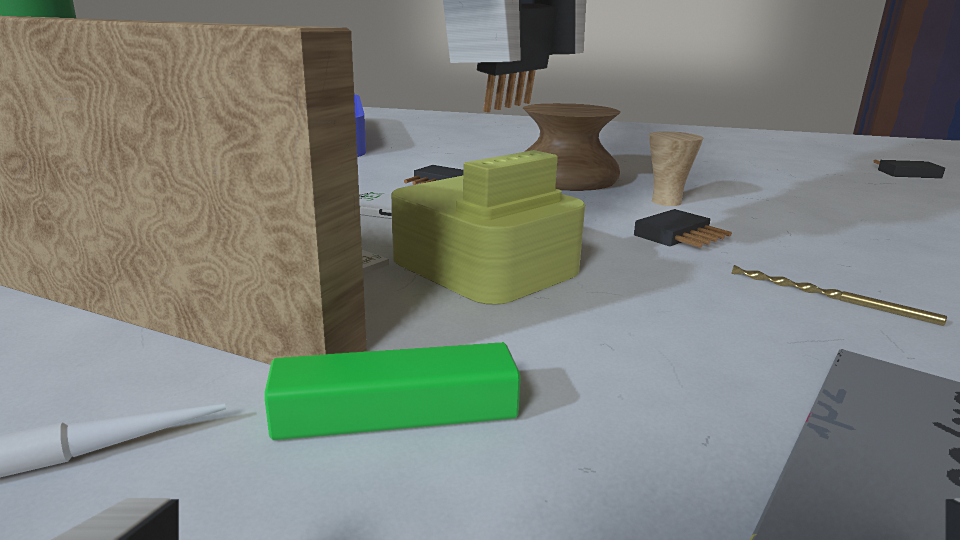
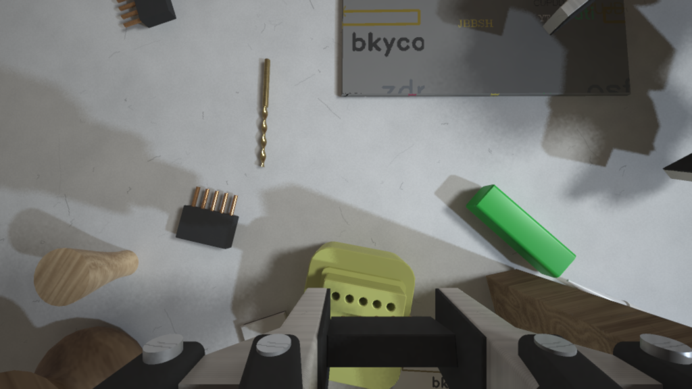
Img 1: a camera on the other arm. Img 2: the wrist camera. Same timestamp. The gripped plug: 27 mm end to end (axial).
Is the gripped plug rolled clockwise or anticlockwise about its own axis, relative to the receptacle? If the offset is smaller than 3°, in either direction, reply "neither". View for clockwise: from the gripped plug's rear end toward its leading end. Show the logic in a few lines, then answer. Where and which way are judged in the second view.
Across its leading end, its midline runs from (339, 319) to (413, 319)
Matched to the receptacle, that would run from (340, 311) to (412, 326)
So it's rolled about 11° anticlockwise
Final answer: anticlockwise
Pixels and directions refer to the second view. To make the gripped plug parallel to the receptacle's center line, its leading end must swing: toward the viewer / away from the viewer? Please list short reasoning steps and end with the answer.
Leading end at (376, 319)
20 mm back along its center line: (386, 339)
If it were straight, that would be at (384, 354)
The difference has a component of 13.6 px toward the viewer
At about 4.58 px/mm, that's 13.6 / 4.58 = 3.0 mm
Its rear end leans asin(3.0 / 20) = 9° that way, so its leading end points away from the viewer
Final answer: toward
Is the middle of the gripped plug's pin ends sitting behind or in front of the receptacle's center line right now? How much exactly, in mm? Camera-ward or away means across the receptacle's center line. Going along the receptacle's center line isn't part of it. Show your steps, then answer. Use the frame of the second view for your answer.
The second view: leading end at (376, 319), receptacle at (362, 301)
The first view: leading end at (507, 106), receptacle at (512, 158)
Let g be the gap along the axis, d the offset away from the second view's camera, and s the offset to the right in the second view
s ≈ 3.5 mm
In the second view it looks 5.3 mm out along the axis: 0.31 g + 0.95 d - 0.05 s = 5.3
In the first view it looks 14.5 mm out along the axis: 0.98 g + 0.08 d - 0.19 s = 14.5
Solving: g = 15.4 mm, d = 0.7 mm
Final answer: 0.7 mm behind
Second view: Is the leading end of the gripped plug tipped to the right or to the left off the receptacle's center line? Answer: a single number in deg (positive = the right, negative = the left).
-3
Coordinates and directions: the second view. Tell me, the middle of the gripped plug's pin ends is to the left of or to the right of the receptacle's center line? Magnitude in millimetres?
3.5 mm right
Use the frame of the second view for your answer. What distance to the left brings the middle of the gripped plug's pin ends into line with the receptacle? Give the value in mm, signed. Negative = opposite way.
3.5
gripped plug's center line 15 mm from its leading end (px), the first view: (516, 52)
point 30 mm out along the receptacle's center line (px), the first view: (516, 52)
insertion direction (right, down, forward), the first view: [-0.02, 0.93, 0.38]
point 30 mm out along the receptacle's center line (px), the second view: (367, 342)
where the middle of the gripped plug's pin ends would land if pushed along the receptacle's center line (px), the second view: (372, 302)
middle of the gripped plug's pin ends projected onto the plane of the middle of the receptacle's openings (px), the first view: (505, 160)
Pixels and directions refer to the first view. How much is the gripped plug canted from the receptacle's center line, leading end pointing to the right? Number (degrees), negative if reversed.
-7
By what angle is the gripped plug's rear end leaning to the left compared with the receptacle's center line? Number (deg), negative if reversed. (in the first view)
-7
